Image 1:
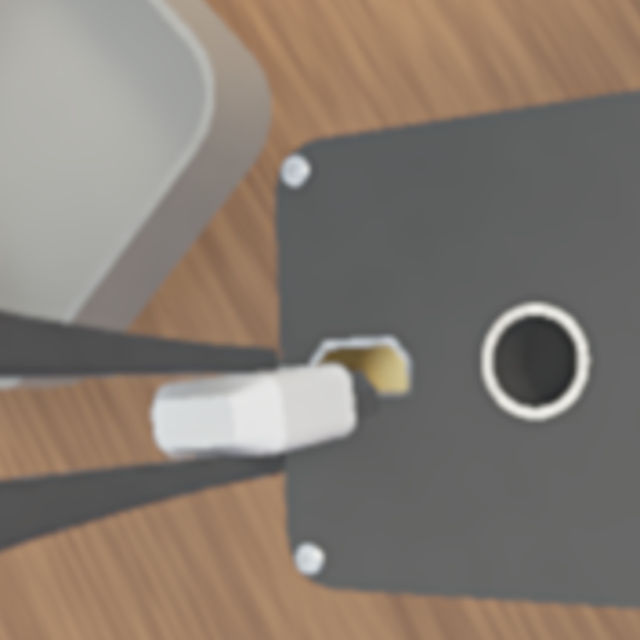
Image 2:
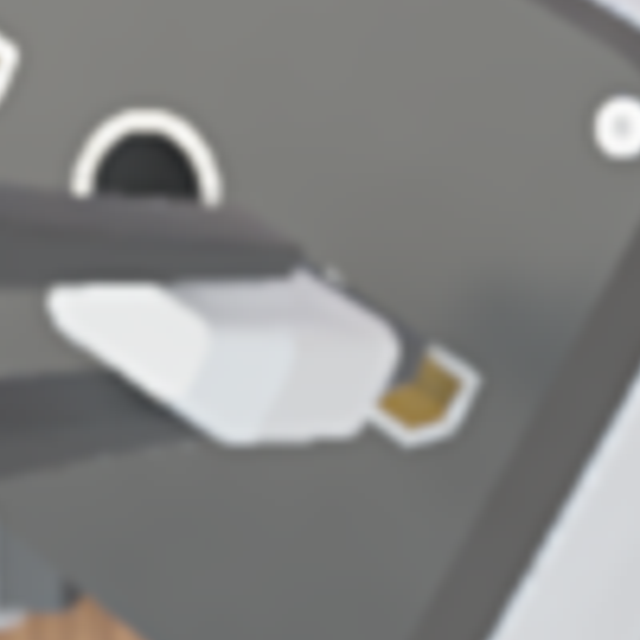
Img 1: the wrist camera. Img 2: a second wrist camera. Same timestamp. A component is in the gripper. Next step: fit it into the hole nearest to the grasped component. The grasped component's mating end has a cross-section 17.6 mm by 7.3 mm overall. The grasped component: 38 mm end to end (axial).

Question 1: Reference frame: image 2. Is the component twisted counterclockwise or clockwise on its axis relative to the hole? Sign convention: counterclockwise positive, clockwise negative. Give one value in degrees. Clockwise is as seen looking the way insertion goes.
2
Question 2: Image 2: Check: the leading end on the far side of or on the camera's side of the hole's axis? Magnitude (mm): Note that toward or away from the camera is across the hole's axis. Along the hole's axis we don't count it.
camera's side, 2.2 mm
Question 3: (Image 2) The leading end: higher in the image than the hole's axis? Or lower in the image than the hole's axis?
higher
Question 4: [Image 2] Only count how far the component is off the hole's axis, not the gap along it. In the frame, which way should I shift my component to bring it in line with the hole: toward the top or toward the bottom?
bottom
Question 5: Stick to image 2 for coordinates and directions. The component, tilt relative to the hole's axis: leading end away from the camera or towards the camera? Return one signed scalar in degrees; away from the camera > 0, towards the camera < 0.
3
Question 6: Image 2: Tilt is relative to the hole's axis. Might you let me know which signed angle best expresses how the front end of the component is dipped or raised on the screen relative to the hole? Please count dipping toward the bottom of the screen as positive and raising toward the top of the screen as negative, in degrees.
+3°
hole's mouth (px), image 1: (359, 368)
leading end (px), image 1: (333, 395)
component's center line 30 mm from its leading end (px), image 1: (227, 416)
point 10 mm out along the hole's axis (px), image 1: (329, 369)
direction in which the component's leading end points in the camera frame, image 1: [0.54, -0.11, 0.83]
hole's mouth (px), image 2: (379, 365)
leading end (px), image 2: (345, 330)
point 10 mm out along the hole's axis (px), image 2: (328, 372)
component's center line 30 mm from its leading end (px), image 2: (183, 325)
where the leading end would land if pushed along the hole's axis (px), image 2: (394, 325)
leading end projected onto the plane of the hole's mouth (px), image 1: (363, 393)
